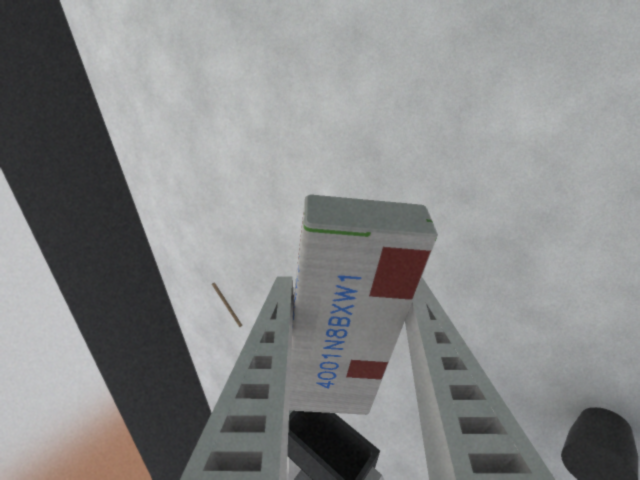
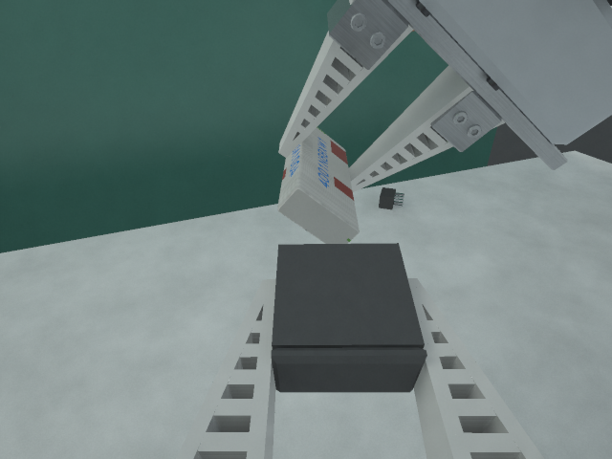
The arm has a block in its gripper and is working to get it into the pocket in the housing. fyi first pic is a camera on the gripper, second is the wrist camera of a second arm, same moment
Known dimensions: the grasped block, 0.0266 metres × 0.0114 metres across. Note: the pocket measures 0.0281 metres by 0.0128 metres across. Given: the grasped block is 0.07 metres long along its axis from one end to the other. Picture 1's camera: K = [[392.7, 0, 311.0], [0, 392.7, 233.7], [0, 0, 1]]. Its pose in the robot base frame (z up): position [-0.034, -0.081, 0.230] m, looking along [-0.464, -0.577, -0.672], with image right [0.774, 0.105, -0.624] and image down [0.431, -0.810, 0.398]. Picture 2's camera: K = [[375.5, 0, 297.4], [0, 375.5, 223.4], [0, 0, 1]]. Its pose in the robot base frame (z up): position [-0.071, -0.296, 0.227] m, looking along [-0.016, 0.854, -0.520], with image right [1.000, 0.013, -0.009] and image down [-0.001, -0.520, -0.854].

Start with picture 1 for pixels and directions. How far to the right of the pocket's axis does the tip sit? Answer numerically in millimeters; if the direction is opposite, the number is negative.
-1
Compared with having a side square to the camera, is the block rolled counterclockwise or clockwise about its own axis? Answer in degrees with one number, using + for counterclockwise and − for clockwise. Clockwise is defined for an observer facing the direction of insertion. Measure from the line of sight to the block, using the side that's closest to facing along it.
14
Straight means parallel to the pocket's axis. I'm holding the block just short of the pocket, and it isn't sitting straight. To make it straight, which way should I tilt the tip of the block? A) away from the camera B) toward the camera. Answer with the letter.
A
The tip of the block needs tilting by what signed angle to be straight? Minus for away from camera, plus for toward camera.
-7°
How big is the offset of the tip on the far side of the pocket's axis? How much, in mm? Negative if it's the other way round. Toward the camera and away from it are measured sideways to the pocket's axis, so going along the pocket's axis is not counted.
6
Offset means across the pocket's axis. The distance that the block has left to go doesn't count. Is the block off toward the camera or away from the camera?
away from the camera
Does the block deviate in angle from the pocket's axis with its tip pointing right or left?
left
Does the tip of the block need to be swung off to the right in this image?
Yes.
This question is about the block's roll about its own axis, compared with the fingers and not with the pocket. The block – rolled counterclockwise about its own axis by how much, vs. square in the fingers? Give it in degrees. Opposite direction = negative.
0
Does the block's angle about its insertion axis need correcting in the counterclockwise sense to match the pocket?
No.
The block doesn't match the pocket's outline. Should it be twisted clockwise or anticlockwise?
clockwise
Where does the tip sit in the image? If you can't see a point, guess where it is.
(325, 395)
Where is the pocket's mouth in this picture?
(328, 438)
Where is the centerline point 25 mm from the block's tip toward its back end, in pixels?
(337, 347)
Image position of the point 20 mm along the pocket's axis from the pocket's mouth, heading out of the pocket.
(329, 415)
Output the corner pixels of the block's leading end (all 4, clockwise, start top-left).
(286, 378), (364, 383), (368, 414), (284, 409)
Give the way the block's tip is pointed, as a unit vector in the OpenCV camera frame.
[-0.11, 0.78, 0.61]
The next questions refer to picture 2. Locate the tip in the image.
(319, 221)
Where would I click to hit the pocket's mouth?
(336, 263)
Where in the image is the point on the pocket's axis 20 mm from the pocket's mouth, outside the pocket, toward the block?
(332, 215)
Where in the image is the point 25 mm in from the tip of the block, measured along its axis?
(318, 185)
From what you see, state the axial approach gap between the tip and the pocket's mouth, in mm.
21
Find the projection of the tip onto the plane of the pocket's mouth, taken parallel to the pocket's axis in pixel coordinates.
(321, 272)
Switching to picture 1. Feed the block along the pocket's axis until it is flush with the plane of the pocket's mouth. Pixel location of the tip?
(325, 421)
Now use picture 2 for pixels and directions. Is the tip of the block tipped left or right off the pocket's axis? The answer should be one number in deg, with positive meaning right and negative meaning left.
-1
